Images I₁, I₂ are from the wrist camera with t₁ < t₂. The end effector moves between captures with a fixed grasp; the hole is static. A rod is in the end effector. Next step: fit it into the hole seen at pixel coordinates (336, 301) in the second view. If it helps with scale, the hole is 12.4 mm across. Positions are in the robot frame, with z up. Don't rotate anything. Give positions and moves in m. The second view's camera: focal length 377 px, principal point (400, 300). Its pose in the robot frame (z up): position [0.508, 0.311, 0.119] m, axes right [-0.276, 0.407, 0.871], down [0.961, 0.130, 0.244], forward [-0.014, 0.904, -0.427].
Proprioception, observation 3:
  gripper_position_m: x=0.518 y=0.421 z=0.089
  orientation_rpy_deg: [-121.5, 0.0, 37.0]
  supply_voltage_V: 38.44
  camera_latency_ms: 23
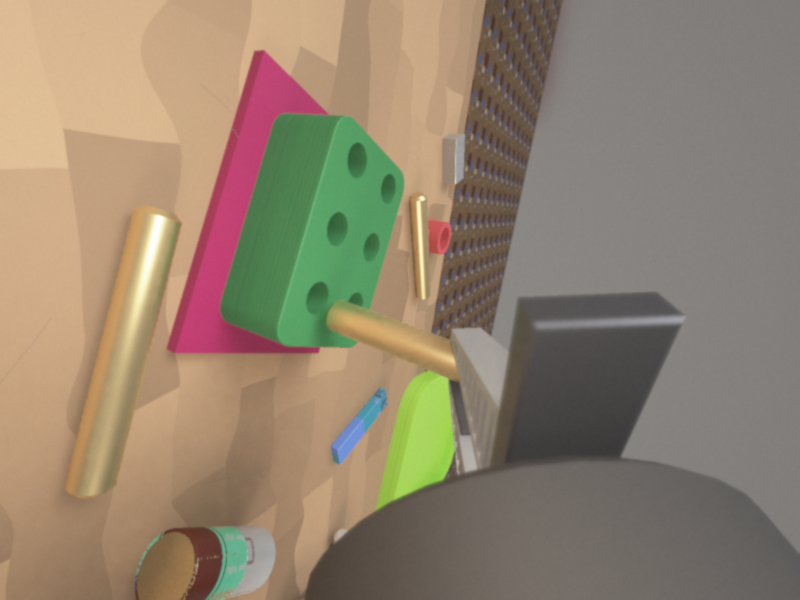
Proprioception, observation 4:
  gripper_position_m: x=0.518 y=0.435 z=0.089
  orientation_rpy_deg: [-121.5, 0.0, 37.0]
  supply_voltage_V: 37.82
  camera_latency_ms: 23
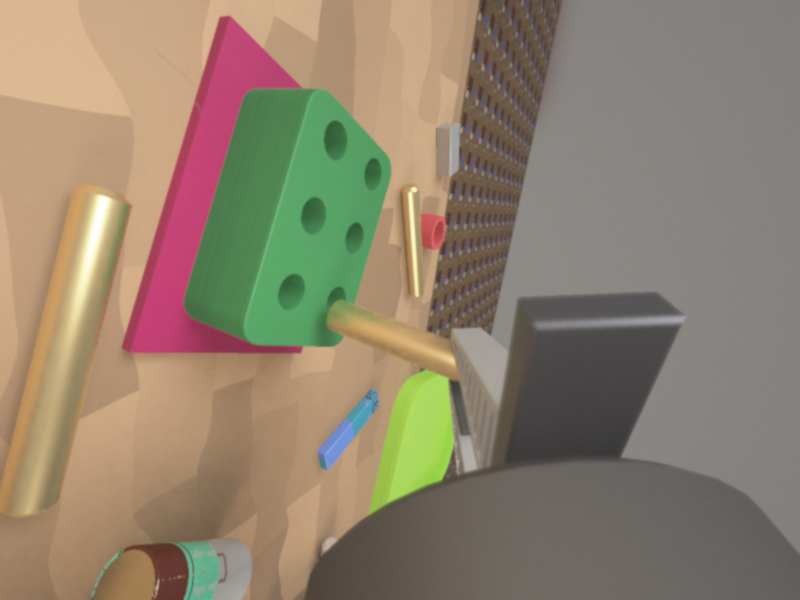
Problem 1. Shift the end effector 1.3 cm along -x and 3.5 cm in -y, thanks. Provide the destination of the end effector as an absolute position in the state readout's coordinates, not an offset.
x=0.505 y=0.400 z=0.089
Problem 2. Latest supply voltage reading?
37.82 V
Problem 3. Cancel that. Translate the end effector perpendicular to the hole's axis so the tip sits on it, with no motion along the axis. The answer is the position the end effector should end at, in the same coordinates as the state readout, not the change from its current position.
x=0.514 y=0.441 z=0.089
